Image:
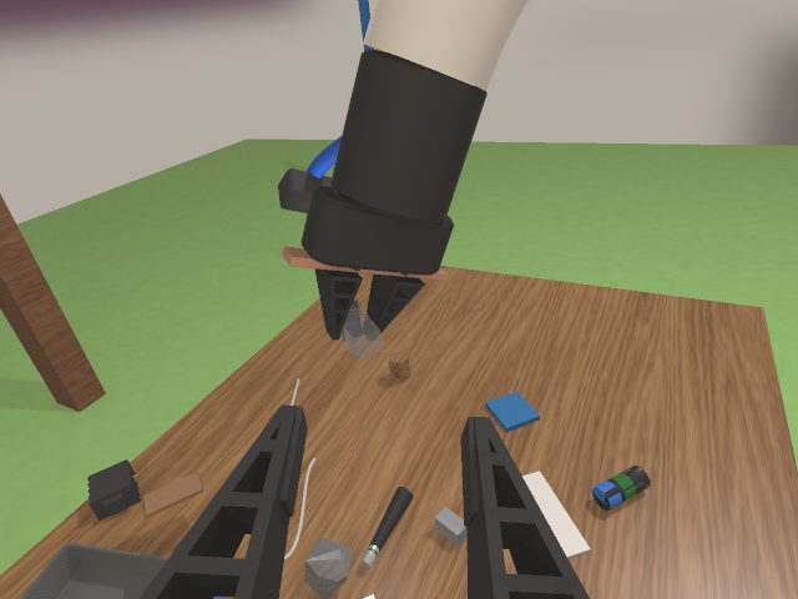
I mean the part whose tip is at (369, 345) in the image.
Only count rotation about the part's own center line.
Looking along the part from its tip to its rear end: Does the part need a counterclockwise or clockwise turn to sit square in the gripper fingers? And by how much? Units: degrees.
Clockwise, 23.4 deg

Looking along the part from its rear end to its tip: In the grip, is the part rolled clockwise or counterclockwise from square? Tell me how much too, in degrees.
Clockwise, 23.4 deg

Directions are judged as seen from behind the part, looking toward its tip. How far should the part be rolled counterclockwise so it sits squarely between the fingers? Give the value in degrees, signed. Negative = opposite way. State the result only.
23.4

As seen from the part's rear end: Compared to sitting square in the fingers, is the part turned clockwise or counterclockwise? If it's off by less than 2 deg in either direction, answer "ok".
Clockwise
